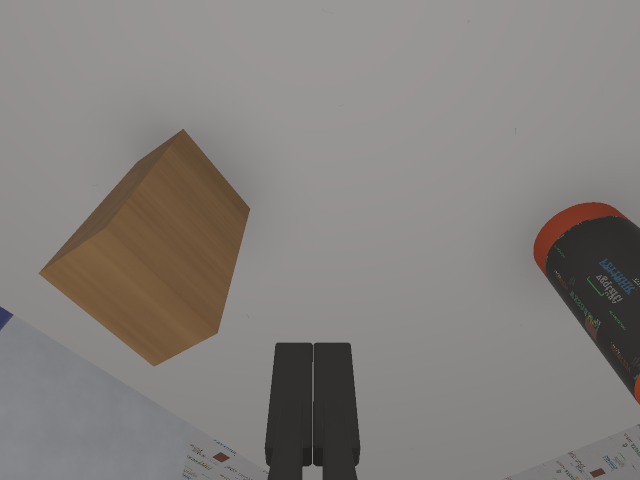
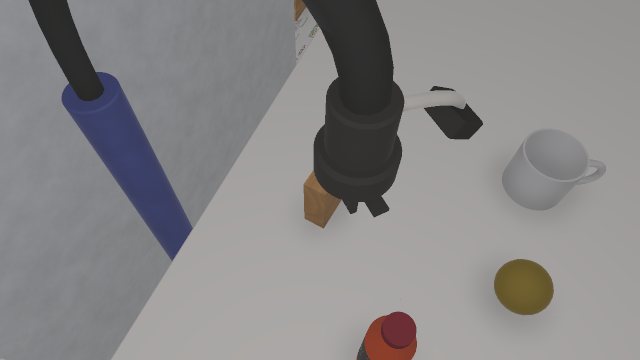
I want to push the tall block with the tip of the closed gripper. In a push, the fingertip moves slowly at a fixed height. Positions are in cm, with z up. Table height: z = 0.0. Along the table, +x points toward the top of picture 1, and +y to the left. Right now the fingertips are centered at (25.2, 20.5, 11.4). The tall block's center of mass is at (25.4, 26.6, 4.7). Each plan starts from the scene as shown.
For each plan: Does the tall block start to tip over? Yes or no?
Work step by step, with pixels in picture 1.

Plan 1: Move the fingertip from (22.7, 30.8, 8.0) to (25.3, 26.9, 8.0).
Center of mass: (170, 233)
Path: (54, 334) to (138, 282)
The push is 8.0 cm up, and the edge of the base is 1.5 cm past the center of mass.
Tipping takes table friction over about 0.2, and most tables have more.
Answer: Yes

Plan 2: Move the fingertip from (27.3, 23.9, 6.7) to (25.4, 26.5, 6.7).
Center of mass: (170, 233)
Path: (221, 216) to (157, 259)
The push is 6.7 cm up, and the edge of the base is 1.5 cm past the center of mass.
Tipping takes table friction over about 0.2, and most tables have more.
Answer: Yes
